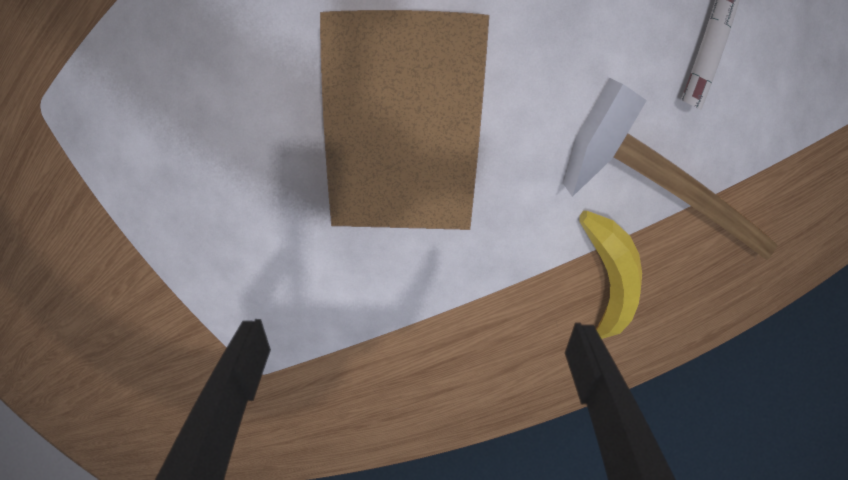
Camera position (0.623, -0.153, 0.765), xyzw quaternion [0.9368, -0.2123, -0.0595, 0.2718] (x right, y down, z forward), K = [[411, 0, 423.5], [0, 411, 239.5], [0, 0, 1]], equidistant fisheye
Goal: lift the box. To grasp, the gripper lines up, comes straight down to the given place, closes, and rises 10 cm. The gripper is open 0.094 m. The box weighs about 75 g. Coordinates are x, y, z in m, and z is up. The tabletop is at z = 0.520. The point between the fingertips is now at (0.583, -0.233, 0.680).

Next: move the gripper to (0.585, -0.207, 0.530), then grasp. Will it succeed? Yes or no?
Yes

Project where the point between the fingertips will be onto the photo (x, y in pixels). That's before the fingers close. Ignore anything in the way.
(403, 119)

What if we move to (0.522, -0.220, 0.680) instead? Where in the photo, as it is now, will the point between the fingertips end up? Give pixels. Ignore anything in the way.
(241, 362)

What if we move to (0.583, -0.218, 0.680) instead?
(394, 307)

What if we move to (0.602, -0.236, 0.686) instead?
(482, 343)
